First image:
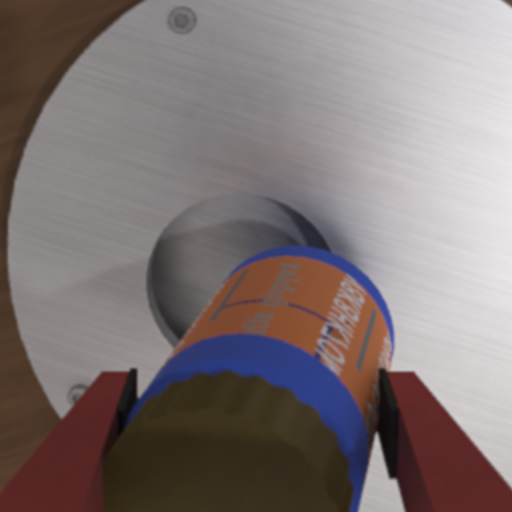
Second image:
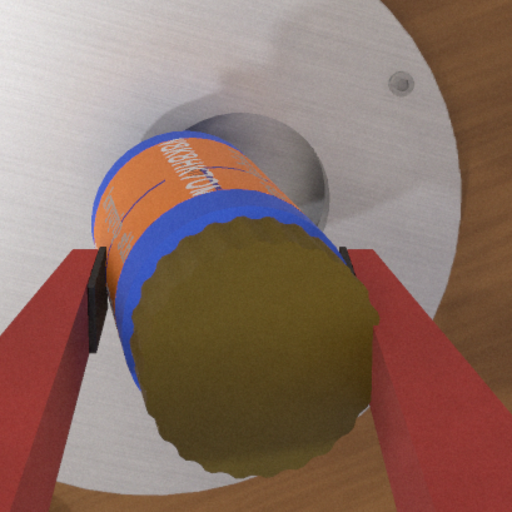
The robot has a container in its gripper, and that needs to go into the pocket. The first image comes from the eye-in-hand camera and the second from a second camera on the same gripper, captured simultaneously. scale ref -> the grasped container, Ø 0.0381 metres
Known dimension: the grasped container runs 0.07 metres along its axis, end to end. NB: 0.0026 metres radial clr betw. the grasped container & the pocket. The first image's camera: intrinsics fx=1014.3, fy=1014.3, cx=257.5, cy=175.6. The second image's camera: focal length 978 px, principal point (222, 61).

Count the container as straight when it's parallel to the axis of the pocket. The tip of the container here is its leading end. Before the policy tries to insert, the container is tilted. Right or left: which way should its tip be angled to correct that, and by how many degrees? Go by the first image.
Left, 6 degrees
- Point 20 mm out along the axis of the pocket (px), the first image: (230, 320)
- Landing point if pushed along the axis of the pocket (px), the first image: (306, 303)
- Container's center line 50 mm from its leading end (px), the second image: (233, 307)
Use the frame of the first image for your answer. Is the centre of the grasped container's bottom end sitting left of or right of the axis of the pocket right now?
Right
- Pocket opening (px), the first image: (242, 287)
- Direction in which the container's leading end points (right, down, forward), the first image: [0.22, -0.25, 0.94]
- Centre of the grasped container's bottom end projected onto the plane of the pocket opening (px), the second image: (175, 192)
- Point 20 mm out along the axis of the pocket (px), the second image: (249, 233)
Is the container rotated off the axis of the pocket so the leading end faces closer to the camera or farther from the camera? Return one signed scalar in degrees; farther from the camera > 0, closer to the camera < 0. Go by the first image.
-3
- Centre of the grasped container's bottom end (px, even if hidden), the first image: (302, 330)
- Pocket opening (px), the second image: (238, 203)
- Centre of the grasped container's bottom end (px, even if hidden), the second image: (179, 216)
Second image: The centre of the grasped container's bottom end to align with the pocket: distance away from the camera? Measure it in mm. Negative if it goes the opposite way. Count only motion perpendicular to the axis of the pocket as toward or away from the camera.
+6.6
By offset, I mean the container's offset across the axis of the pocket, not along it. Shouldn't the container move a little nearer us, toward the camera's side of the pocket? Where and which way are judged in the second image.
No
